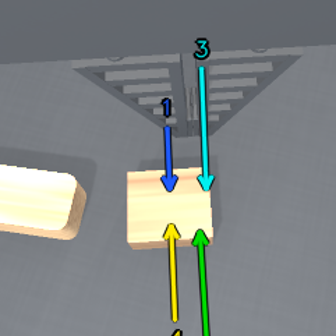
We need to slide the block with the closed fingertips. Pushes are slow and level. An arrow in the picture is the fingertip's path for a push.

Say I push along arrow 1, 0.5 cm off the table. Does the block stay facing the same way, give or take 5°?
Yes
